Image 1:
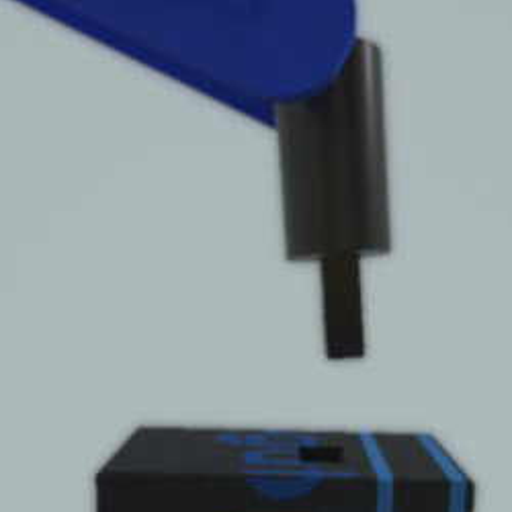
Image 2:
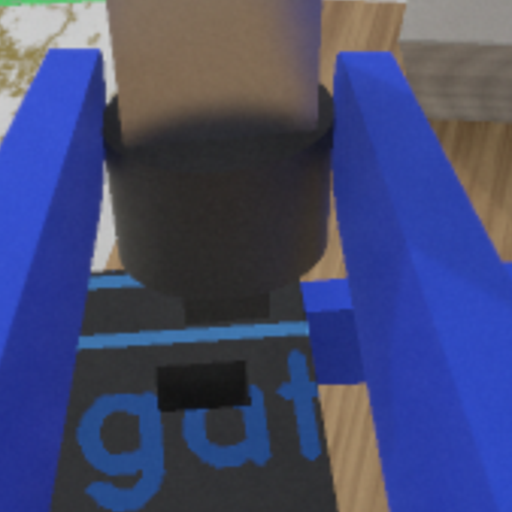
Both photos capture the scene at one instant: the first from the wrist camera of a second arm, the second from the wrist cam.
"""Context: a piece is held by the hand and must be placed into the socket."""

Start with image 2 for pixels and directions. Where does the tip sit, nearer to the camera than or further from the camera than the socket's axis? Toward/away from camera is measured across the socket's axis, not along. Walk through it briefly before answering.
Image 2: tip at (225, 303), socket at (203, 386)
Image 1: tip at (344, 357), socket at (322, 454)
Let g be the gap along the axis, d the offset away from image 2's camera, and s the offset to the right in image 2
s ≈ 1.9 mm
In image 2 it looks 7.0 mm out along the axis: 0.53 g + 0.85 d - 0.01 s = 7.0
In image 1 it looks 9.5 mm out along the axis: 0.98 g - 0.01 d - 0.2 s = 9.5
Solving: g = 10.1 mm, d = 2.0 mm
Answer: Further
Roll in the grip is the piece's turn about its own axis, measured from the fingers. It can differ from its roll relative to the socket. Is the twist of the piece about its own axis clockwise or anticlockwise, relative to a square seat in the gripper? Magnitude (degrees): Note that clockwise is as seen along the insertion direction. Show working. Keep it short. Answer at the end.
Across its tip, its midline runs from (183, 306) to (267, 299)
Square in the fingers, that would run from (183, 303) to (268, 303)
So it's rolled about 5° anticlockwise
Answer: Anticlockwise, 5°
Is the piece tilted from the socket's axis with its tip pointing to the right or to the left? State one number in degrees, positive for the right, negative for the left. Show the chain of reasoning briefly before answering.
Tip at (225, 303)
30 mm back along its center line: (216, 94)
If it were straight, that would be at (232, 64)
The difference has a component of 15.4 px to the left
At about 13.54 px/mm, that's 15.4 / 13.54 = 1.1 mm
Its rear end leans asin(1.1 / 30) = 2° that way, so its tip points to the right
Answer: 2
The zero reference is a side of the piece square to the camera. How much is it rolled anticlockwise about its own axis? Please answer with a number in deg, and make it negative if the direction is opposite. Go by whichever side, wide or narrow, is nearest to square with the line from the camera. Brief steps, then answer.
Across its tip, its midline runs from (183, 306) to (267, 299)
Square to the camera, that would run from (183, 304) to (268, 301)
So it's rolled about 3° anticlockwise
Answer: 3
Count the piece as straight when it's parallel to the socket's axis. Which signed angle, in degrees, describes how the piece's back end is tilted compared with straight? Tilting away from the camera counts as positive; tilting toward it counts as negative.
-6°
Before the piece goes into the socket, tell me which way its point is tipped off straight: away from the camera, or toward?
Away
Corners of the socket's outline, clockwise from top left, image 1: (298, 445), (342, 446), (347, 463), (300, 462)
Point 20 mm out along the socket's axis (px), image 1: (329, 254)
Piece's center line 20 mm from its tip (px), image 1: (331, 146)
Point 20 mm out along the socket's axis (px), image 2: (204, 251)
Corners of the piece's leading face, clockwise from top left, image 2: (182, 288), (265, 281), (270, 318), (185, 325)
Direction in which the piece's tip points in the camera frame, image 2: [0.04, 0.71, 0.71]
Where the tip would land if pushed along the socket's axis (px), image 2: (223, 367)
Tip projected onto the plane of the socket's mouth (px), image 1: (340, 458)
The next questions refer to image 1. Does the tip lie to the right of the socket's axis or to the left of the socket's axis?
Right
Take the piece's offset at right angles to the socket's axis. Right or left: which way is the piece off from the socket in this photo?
It's off to the right.
